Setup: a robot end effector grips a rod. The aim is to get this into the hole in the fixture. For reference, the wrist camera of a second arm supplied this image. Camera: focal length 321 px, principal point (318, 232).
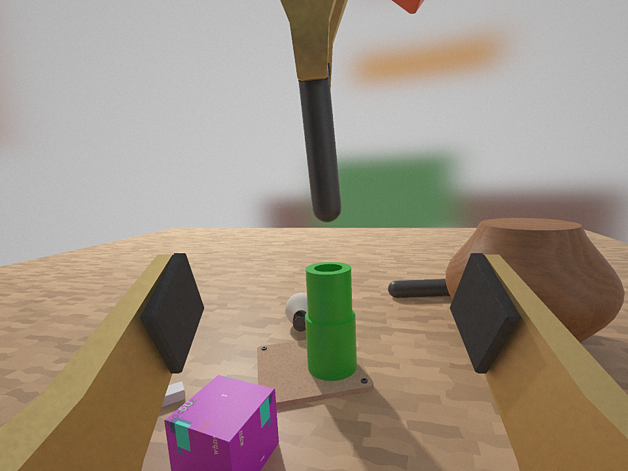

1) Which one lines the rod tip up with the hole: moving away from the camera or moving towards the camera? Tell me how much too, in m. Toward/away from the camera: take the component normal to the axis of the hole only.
Hard to tell from this view: probably between 0.0050 m towards and 0.0060 m away. I'd look again from closer, or from another side.
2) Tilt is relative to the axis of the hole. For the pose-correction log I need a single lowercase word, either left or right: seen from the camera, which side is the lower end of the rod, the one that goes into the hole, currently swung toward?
right
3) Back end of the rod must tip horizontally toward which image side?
Right
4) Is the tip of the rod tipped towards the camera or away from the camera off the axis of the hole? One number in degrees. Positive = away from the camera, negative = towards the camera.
-0.3
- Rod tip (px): (328, 222)
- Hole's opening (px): (328, 267)
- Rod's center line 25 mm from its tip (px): (324, 184)
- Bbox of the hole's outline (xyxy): [313, 264, 342, 271]
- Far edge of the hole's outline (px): (328, 264)
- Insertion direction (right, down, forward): [0.04, 0.99, 0.16]
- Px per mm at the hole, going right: 1.5
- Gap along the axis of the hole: 0.0316 m
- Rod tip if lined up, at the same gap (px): (326, 221)
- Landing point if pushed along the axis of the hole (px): (330, 268)
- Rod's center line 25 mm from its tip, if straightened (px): (326, 184)
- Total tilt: 3.5°
